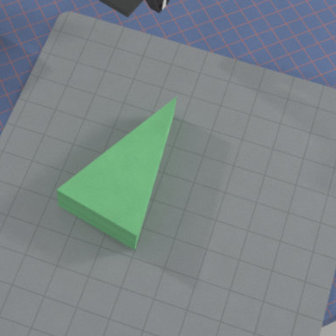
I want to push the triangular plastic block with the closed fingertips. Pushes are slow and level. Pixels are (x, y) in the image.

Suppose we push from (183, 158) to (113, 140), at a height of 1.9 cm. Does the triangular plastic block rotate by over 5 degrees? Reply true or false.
true
